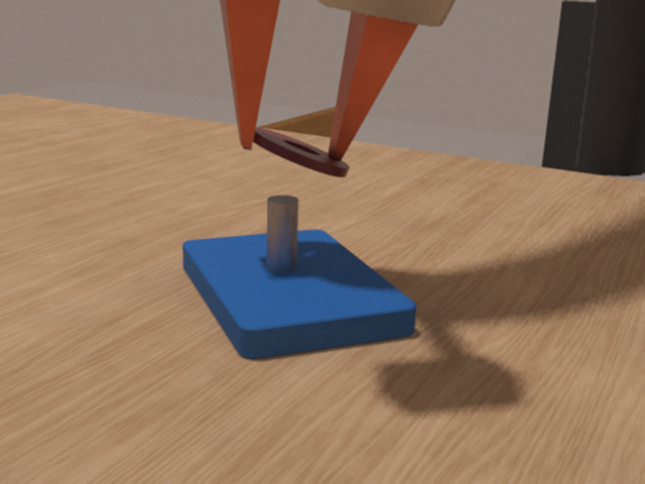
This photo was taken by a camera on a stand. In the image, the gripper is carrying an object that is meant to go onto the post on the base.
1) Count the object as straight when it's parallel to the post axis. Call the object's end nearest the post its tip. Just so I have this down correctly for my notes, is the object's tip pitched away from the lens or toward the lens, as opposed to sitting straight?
Toward
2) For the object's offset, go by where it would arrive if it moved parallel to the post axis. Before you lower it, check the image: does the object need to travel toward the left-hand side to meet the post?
Yes
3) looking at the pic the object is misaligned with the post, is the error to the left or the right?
to the right
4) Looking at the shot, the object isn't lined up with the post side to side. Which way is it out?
Right
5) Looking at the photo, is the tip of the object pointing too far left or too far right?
It's pointing too far left.
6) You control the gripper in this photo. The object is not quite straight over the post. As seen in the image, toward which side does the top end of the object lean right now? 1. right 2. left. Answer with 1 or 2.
1
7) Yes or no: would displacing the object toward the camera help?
Yes
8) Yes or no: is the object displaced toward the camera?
No
